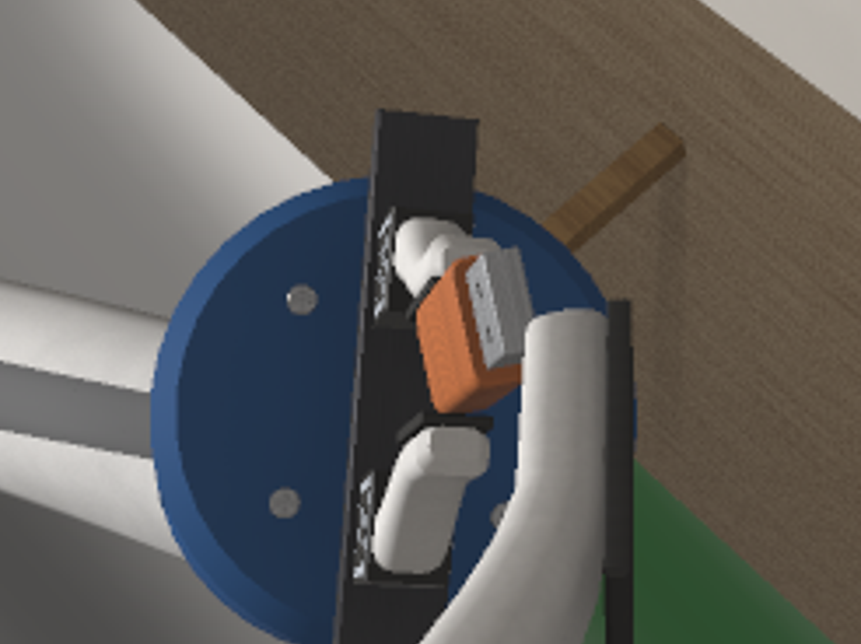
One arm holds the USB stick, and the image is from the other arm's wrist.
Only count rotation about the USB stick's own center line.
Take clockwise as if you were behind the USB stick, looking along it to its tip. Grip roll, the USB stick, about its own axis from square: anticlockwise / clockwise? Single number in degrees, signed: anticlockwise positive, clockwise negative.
-16
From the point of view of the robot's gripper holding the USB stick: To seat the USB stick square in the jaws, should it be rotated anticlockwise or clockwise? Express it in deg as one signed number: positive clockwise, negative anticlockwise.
-16
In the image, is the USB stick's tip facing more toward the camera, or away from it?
Toward
